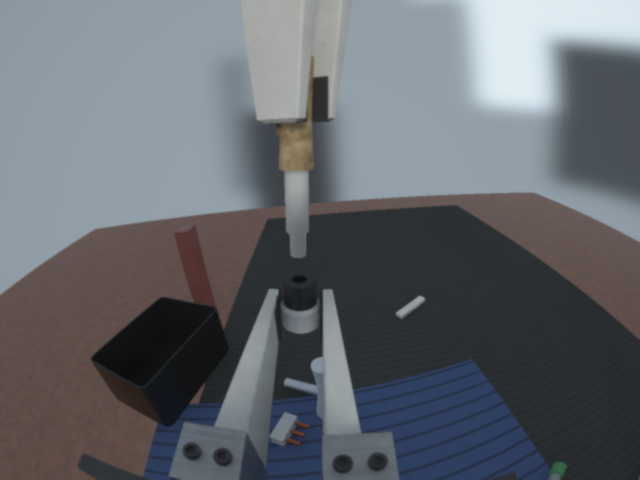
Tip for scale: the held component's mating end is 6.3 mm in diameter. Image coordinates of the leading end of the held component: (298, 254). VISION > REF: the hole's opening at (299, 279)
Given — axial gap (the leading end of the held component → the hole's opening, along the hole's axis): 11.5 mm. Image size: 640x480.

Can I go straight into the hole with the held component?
Yes. It's lined up and straight, so guide it straight in.
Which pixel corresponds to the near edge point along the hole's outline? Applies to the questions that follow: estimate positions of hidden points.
(299, 283)
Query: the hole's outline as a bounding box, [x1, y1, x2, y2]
[291, 275, 307, 283]
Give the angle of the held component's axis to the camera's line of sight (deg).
64.3°
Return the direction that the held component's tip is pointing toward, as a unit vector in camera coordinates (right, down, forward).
[-0.01, 0.92, 0.39]
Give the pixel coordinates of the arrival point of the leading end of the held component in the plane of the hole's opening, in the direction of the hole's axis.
(299, 279)
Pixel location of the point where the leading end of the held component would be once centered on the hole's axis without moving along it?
(298, 254)
